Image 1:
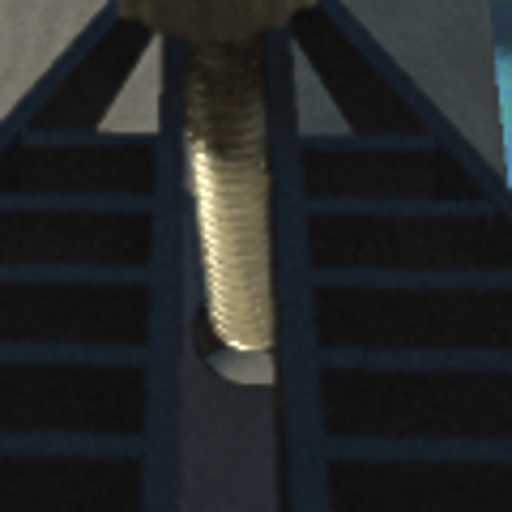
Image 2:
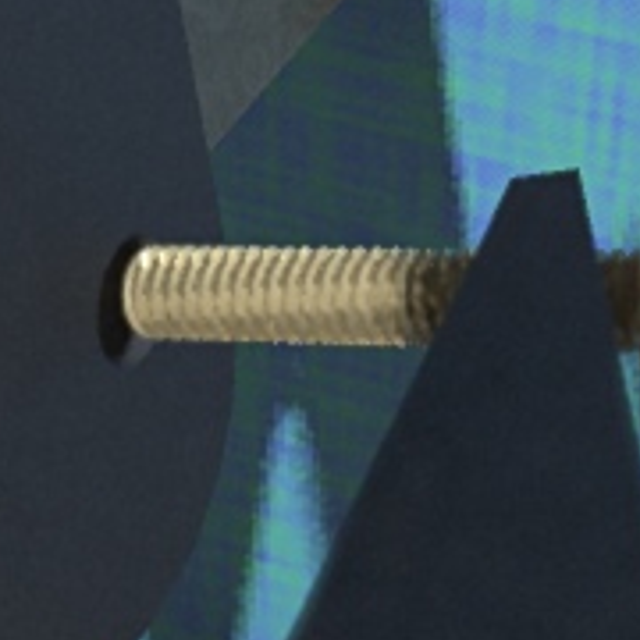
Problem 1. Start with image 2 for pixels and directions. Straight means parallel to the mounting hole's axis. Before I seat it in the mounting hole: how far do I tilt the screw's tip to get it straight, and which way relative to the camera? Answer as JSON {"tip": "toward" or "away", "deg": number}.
{"tip": "toward", "deg": 8}
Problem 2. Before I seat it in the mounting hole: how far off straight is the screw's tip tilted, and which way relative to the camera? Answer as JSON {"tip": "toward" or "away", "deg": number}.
{"tip": "away", "deg": 8}
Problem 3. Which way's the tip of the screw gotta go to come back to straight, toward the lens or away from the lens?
Toward
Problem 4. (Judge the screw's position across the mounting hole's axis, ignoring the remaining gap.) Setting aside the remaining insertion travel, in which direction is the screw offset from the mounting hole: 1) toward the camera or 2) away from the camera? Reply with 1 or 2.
2
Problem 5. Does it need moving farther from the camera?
No.
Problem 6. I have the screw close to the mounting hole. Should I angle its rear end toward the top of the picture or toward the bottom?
Bottom
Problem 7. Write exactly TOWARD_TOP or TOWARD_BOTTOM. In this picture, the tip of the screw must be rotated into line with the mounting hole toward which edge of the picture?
TOWARD_TOP
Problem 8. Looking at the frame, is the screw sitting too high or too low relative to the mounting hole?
Too high
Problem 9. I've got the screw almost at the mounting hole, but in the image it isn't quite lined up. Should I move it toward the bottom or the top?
bottom
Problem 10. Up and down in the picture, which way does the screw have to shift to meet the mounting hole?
Down
